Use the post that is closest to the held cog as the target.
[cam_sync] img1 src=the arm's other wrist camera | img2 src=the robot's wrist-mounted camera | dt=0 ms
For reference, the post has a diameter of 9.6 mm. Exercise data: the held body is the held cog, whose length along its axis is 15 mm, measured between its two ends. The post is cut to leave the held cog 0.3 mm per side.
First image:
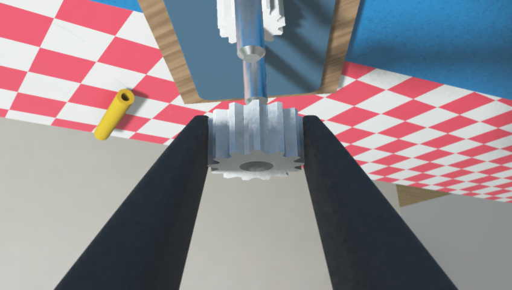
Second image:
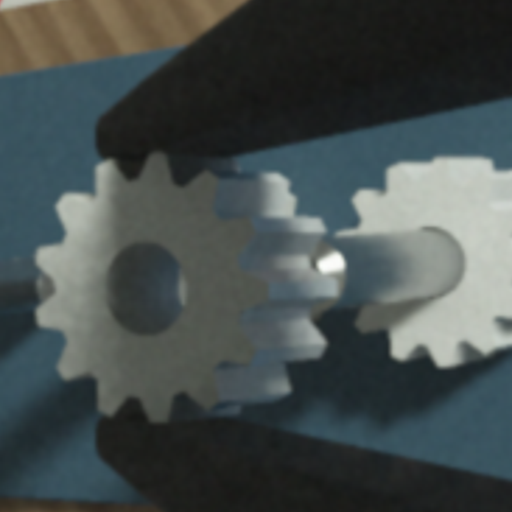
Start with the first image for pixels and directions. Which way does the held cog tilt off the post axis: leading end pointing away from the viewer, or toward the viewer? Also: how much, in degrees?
0°
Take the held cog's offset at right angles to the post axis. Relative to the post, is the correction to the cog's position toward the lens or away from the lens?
Away from the lens
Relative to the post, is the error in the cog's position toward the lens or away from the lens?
Toward the lens
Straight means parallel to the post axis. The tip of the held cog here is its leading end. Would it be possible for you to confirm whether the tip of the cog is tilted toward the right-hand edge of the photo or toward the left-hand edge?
It is tilted toward the right-hand edge.
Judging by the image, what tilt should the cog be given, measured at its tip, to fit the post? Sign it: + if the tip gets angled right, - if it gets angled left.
-2°
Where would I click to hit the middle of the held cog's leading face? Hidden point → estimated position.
(255,120)
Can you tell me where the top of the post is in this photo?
(251,58)
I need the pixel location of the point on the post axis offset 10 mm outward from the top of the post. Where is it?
(253,85)
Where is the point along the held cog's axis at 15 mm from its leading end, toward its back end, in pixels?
(256,166)
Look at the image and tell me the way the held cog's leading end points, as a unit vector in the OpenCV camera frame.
[-0.03, -0.94, 0.35]
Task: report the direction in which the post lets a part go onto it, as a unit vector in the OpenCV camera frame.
[-0.06, -0.94, 0.34]
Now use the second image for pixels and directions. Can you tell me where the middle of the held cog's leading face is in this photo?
(217,285)
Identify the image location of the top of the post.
(301,276)
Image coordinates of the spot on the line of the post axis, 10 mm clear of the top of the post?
(261,280)
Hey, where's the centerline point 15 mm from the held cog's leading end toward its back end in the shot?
(145,288)
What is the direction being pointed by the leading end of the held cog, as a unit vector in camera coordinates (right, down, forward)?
[0.68, 0.00, 0.73]
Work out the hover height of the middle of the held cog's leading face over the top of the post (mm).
23.3 mm
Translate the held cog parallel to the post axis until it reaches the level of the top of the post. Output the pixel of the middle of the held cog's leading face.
(315,275)
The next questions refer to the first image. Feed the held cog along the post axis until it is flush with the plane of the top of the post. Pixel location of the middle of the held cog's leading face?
(251,55)
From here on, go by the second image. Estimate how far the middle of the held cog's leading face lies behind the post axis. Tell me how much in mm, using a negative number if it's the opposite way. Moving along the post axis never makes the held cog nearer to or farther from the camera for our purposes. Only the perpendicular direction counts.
-1.8
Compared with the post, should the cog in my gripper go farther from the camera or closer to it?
It should go farther from the camera.
